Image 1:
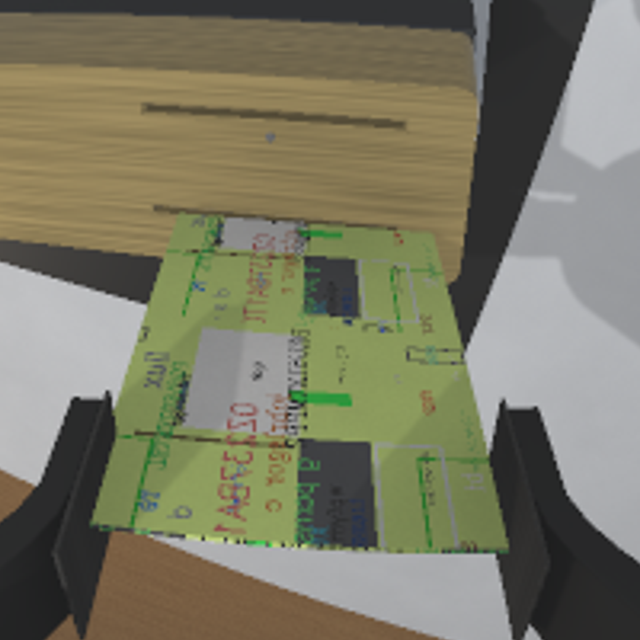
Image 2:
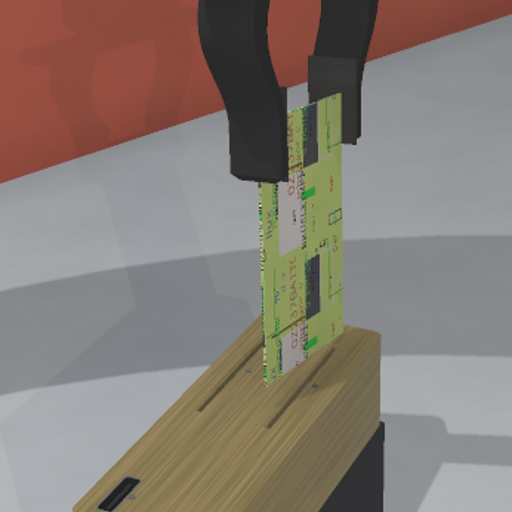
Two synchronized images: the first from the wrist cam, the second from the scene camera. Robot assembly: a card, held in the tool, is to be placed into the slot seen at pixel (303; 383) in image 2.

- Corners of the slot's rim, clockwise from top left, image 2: (332,345), (337,346), (270,426), (265,424)
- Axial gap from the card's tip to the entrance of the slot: 4.6 mm
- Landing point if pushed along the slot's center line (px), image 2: (305,370)
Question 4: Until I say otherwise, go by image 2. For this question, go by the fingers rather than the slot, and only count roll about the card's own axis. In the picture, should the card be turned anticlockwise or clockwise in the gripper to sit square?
anticlockwise
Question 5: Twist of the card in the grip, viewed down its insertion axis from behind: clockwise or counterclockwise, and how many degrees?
Clockwise 4°
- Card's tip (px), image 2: (305,358)
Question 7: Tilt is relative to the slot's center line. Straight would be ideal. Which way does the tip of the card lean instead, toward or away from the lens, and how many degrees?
Toward the lens, 9°
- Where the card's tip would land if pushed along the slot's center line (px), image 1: (309,213)
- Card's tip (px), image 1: (306,224)
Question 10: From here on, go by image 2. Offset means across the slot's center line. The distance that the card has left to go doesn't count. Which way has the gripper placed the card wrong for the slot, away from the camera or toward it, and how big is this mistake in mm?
Away from the camera, 8.7 mm.
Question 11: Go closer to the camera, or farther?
Closer.
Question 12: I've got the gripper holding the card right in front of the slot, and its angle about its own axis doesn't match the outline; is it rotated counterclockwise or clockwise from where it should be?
It's rotated 4° clockwise from where it should be.
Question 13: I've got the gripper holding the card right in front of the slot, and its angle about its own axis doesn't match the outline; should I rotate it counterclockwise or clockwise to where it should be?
Rotate it 4° counterclockwise.
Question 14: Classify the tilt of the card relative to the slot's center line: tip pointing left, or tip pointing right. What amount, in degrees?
0°
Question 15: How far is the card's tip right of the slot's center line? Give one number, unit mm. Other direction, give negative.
1.0
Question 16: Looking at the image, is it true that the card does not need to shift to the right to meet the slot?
Yes
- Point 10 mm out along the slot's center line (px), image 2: (302,358)
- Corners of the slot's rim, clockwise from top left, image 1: (155,207), (394,228), (393,235), (156,213)
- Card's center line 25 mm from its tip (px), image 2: (304,288)
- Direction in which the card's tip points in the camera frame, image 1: [0.02, -0.42, 0.91]
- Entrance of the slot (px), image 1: (271,221)
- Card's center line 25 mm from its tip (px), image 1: (304,287)
